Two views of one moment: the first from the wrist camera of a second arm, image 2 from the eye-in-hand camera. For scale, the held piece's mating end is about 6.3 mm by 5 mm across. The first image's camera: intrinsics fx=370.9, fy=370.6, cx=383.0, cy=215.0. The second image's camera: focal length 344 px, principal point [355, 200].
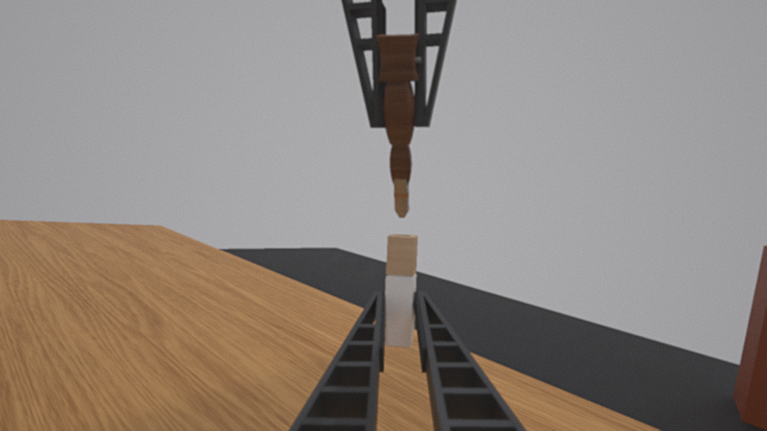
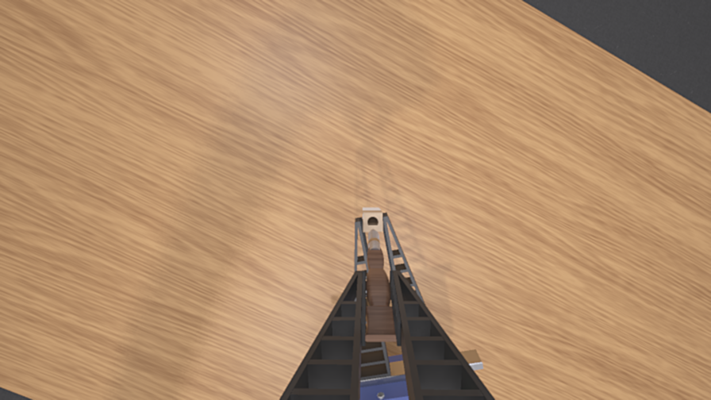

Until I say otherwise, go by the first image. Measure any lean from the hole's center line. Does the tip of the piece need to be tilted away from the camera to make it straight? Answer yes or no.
no

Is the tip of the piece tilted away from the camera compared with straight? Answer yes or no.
yes

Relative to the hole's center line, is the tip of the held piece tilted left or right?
right

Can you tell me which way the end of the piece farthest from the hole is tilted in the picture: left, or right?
Left

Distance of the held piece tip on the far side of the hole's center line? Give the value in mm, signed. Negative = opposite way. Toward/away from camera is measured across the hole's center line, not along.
-4.0

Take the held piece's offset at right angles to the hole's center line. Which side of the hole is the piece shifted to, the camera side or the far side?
The camera side, 4.0 mm.

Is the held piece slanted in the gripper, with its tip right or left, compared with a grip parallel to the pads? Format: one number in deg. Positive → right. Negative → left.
-2
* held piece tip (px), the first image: [402, 217]
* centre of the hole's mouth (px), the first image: [403, 235]
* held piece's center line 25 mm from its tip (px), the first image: [400, 162]
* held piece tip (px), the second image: [373, 230]
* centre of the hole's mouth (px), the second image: [372, 222]
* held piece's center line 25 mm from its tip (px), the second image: [375, 260]
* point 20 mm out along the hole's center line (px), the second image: [374, 226]
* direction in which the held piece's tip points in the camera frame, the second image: [-0.01, -0.53, 0.85]
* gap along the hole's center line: 8.0 mm
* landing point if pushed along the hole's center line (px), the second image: [372, 229]
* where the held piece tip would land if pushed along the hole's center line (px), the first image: [401, 235]

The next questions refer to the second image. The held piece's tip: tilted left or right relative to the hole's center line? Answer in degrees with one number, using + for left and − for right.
1
